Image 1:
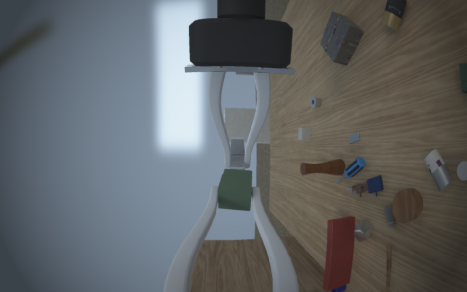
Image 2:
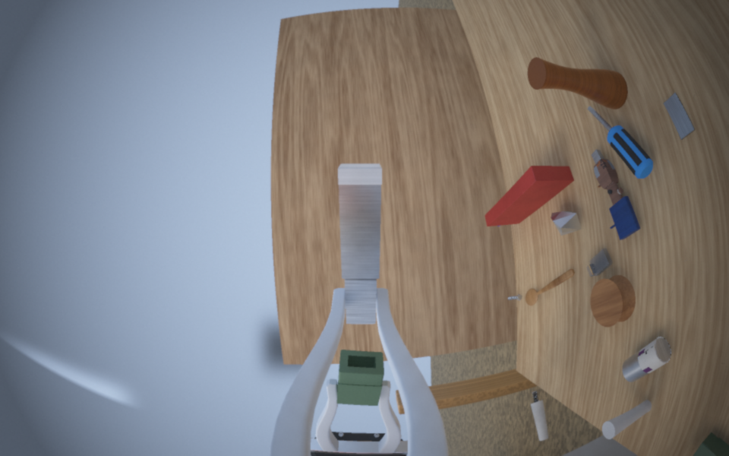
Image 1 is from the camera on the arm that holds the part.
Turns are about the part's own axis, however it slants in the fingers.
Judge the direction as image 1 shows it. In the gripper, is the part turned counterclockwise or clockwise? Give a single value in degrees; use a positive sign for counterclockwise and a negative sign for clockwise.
-0.7
